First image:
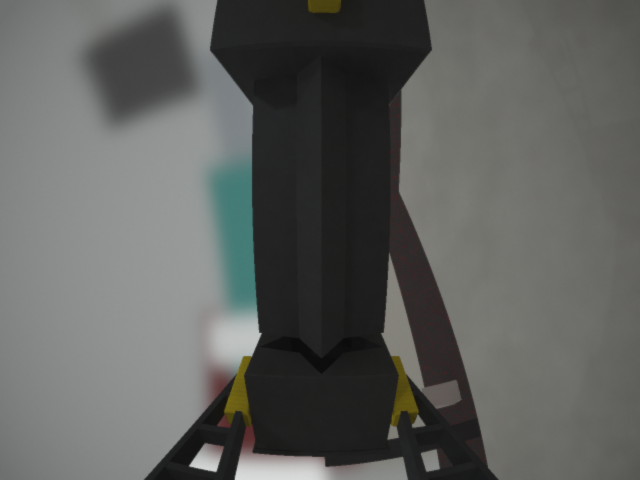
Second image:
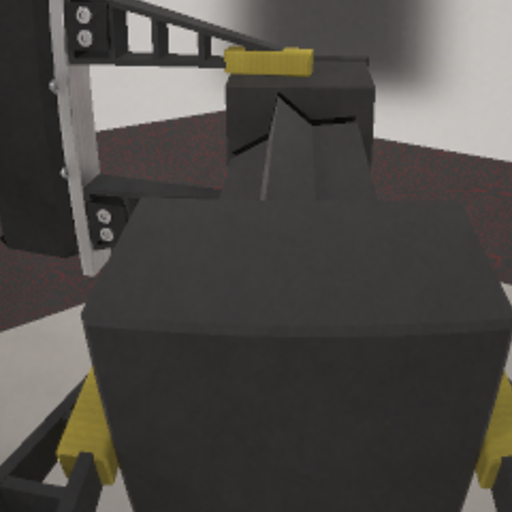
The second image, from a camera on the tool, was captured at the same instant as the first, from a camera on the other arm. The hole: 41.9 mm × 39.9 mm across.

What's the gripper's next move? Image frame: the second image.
It's lined up and straight, so slide it straight in.
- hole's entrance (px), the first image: (321, 338)
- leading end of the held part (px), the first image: (321, 325)
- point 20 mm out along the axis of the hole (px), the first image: (321, 285)
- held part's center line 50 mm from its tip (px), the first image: (321, 177)
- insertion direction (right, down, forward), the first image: [0.00, 0.99, 0.17]
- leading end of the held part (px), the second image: (299, 160)
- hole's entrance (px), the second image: (299, 153)
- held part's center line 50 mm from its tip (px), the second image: (299, 242)
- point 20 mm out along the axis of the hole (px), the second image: (299, 179)
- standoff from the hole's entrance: 5.4 mm
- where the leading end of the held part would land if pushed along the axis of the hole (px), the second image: (299, 153)
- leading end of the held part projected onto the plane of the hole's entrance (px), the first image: (321, 338)
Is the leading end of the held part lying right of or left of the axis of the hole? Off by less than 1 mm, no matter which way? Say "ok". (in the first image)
ok
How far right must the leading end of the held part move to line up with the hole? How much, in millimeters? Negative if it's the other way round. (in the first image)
0.0
